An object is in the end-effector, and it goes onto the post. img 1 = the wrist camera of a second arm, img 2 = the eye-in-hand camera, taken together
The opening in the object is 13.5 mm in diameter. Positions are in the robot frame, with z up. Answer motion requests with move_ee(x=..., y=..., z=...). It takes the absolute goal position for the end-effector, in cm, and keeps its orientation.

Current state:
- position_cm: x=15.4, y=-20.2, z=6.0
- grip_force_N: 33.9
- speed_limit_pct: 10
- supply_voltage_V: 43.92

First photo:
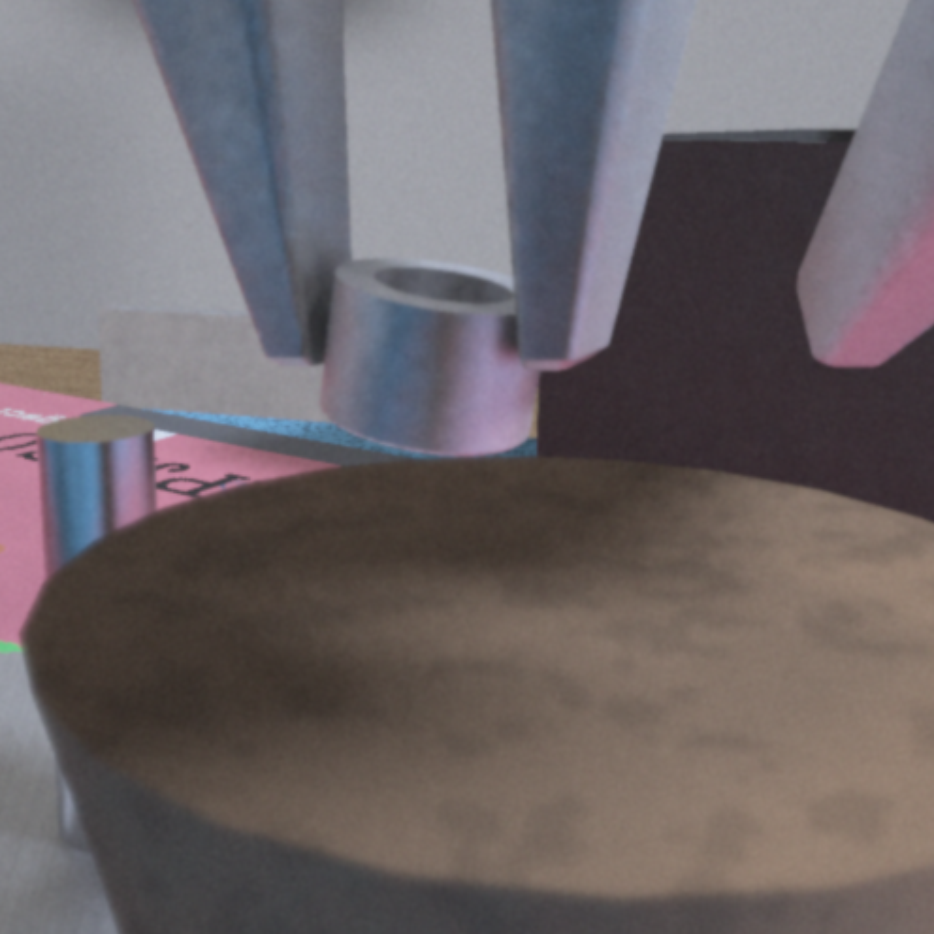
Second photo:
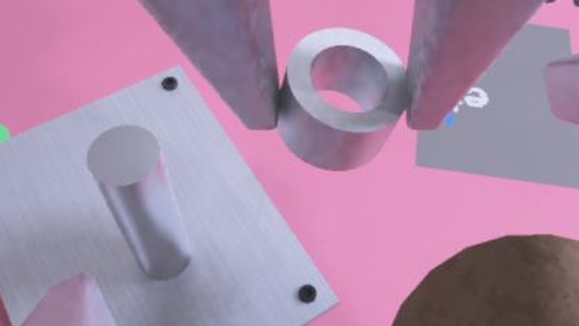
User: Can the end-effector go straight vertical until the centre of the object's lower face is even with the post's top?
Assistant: move_ee(x=15.4, y=-20.2, z=5.6)

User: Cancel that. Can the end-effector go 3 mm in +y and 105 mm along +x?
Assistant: move_ee(x=25.9, y=-19.9, z=6.0)
